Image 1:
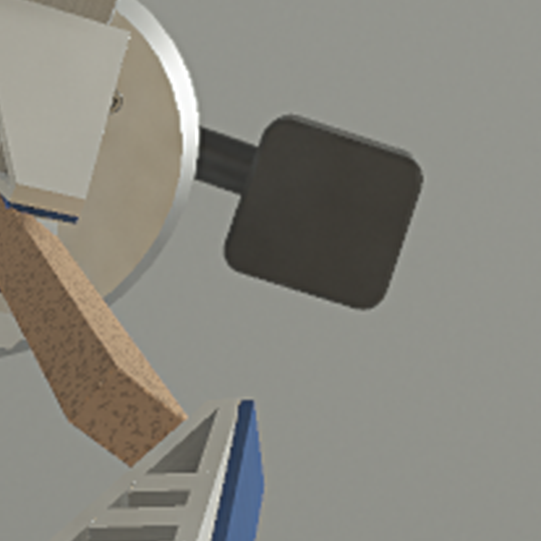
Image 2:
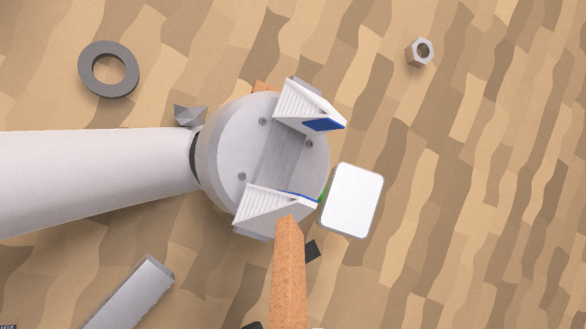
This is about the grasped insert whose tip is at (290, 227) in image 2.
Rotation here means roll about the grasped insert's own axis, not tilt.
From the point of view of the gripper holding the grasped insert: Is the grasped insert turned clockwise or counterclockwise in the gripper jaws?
Counterclockwise
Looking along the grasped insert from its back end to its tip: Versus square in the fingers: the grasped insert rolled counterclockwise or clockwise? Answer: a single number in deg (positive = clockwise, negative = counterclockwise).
-26.2
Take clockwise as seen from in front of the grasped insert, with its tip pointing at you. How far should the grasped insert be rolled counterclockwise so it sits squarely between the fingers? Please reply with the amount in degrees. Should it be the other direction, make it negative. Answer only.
26.2
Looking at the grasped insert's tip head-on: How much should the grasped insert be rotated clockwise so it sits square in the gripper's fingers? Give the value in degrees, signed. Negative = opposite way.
-26.2
